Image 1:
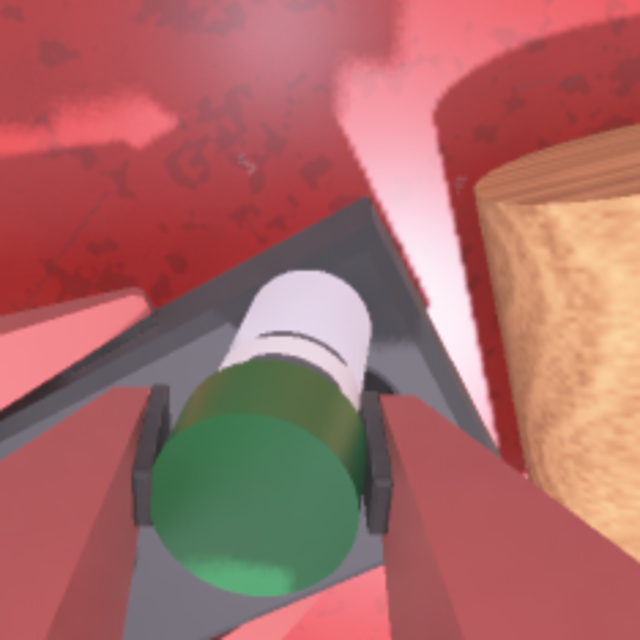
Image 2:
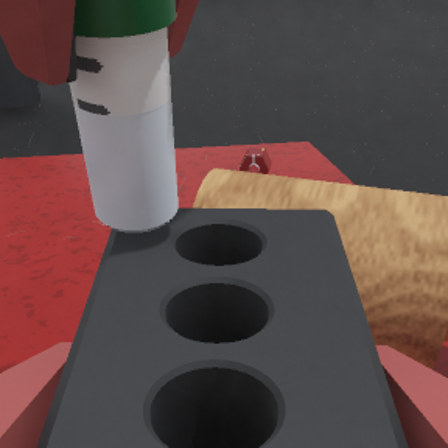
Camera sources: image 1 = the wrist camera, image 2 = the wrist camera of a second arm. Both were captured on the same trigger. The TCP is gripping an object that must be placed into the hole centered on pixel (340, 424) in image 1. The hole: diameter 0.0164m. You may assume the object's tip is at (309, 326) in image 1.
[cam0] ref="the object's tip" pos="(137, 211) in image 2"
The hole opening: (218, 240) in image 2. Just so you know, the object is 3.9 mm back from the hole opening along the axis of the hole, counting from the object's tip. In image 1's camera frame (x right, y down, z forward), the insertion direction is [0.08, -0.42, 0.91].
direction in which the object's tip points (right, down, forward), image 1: [0.18, -0.46, 0.87]
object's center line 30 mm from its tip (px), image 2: (113, 26)
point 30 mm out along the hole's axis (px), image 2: (219, 56)
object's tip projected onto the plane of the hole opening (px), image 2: (139, 230)
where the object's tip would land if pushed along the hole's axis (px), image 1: (309, 316)
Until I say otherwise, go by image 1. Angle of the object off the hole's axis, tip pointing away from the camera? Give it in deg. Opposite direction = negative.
-3
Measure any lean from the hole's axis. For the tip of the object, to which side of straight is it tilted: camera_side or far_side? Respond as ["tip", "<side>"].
["tip", "camera_side"]
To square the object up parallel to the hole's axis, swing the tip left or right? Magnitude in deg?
left, 6°
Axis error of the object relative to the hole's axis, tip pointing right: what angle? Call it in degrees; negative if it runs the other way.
6
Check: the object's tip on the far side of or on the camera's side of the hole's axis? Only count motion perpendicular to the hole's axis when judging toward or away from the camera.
camera's side
